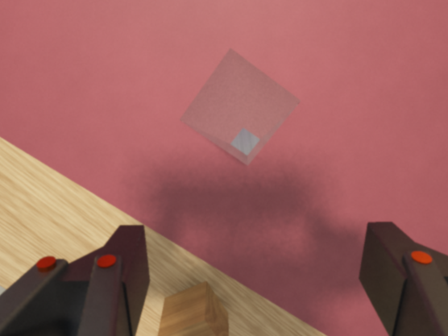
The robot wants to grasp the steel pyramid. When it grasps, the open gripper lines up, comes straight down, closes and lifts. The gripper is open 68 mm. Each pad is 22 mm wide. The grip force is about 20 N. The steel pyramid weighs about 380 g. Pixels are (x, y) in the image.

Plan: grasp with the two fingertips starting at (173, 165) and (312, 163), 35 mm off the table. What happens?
It slips out as the fingers close.
